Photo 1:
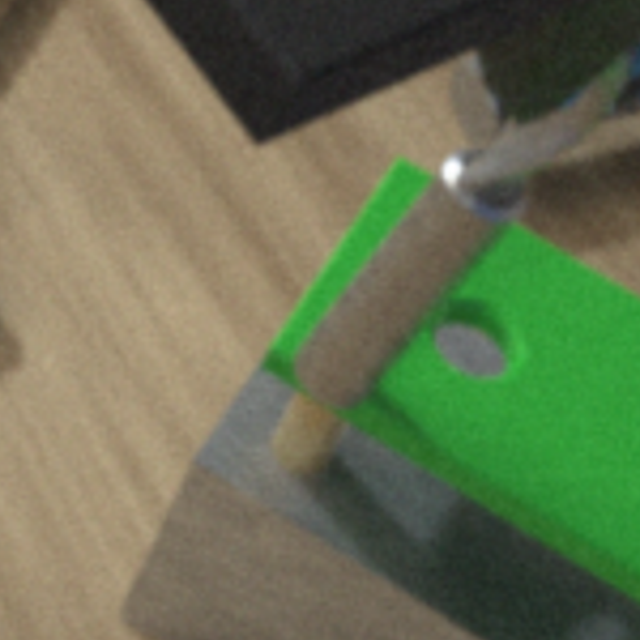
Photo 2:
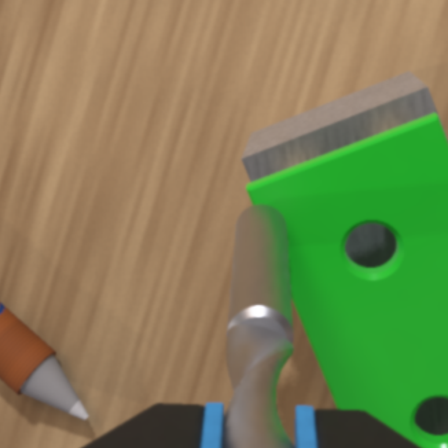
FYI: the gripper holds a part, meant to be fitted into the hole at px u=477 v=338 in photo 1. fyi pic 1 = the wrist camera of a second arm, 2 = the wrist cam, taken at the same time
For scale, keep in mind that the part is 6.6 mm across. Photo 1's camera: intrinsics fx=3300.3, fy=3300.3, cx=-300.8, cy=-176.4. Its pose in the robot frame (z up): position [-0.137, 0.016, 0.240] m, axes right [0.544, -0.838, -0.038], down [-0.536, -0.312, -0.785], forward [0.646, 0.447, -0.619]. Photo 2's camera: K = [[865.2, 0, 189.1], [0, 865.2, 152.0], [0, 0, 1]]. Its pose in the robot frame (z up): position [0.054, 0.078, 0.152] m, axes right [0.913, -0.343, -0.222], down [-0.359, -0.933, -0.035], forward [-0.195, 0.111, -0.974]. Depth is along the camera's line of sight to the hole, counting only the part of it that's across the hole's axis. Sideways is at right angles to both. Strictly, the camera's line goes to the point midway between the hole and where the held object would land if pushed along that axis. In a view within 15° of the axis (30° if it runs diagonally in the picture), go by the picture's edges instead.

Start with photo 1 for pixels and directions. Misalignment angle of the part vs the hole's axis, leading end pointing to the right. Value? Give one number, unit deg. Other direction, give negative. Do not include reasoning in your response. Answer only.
-7.4
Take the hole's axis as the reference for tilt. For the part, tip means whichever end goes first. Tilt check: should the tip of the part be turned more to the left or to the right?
right
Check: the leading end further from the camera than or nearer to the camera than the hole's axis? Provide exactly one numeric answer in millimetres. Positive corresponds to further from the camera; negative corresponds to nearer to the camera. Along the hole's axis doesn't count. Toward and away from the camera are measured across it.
-11.7
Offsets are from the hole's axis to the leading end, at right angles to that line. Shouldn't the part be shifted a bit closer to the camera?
No
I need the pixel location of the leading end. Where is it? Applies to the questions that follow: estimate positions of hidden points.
(329, 376)
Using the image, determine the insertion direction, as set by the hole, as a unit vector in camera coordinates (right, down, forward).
[-0.16, 0.69, 0.71]
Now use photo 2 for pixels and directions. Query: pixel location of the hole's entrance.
(372, 250)
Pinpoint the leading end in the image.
(261, 226)
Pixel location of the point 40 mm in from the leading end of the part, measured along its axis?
(259, 403)
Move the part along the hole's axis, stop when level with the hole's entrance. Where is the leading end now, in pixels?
(261, 225)
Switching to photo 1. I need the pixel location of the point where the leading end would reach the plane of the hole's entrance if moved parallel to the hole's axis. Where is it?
(327, 380)
